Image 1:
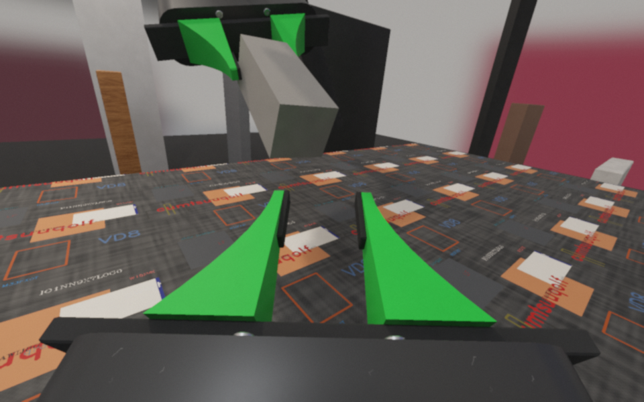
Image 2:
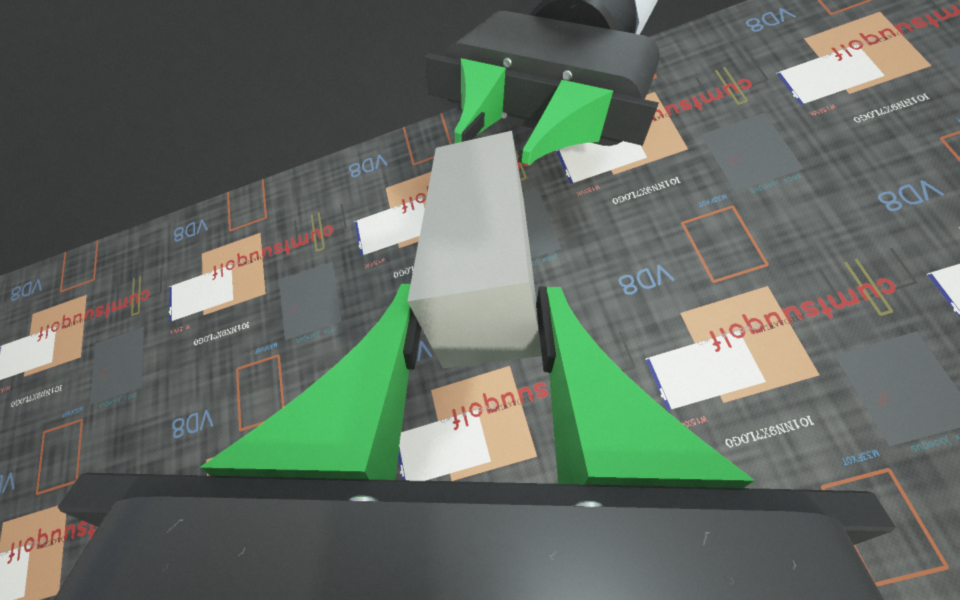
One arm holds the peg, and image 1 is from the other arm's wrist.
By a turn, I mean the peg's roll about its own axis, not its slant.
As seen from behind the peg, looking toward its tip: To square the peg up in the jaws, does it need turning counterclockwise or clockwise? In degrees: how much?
clockwise, 13.8 degrees

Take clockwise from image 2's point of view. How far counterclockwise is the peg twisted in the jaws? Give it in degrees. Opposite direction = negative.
13.8

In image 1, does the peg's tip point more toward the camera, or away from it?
toward

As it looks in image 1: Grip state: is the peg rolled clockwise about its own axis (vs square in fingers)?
yes

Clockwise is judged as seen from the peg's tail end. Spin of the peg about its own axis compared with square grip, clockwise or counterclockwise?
counterclockwise
